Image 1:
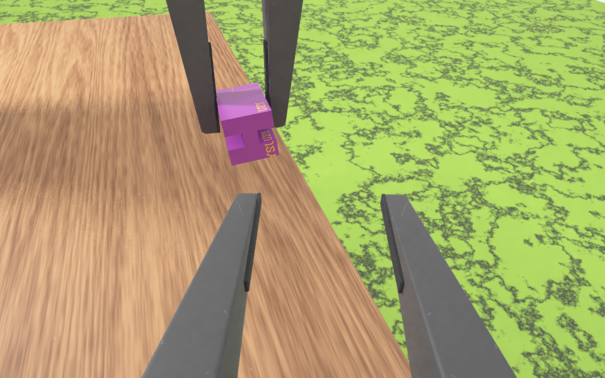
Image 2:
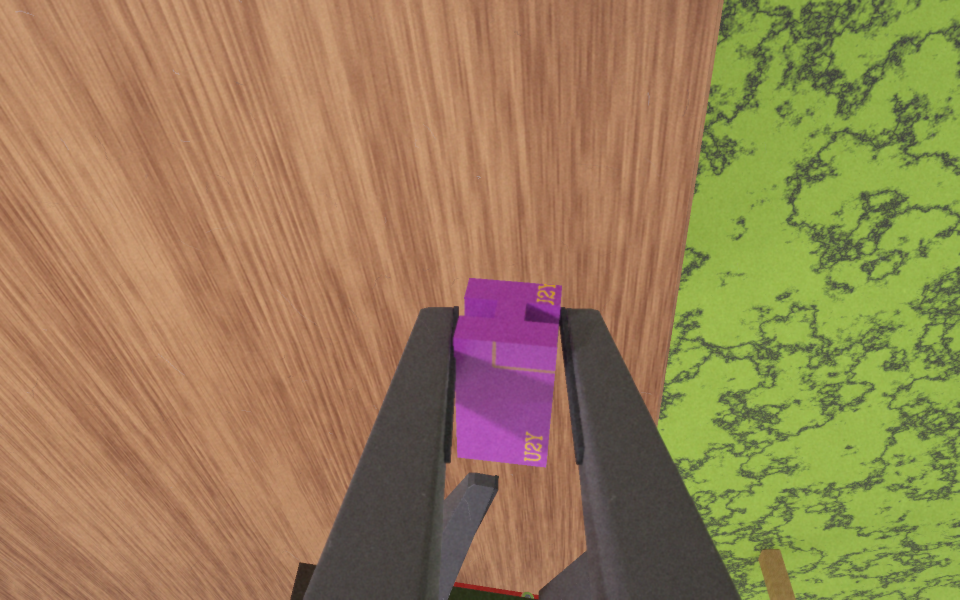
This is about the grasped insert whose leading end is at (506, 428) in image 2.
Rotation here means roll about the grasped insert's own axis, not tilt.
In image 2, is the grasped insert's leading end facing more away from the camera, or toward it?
away

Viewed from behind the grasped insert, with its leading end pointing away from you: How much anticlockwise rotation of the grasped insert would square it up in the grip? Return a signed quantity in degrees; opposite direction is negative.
7
